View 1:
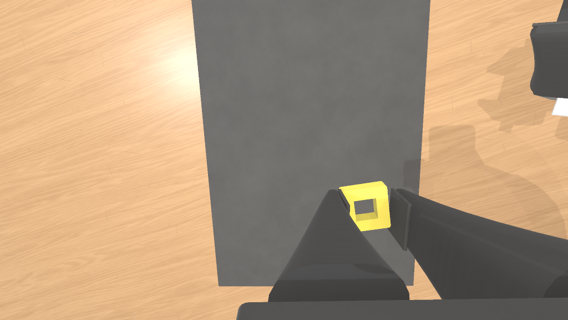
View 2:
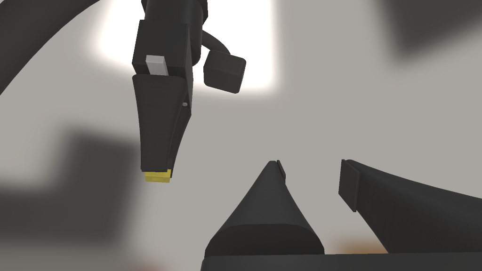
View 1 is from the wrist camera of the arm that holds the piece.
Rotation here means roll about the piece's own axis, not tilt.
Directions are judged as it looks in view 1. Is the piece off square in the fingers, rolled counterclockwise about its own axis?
yes
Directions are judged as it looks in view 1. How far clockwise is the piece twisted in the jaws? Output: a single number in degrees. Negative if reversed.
-9
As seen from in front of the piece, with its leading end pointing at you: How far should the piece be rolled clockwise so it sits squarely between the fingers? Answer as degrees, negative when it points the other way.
-9
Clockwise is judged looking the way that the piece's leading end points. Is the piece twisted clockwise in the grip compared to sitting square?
no
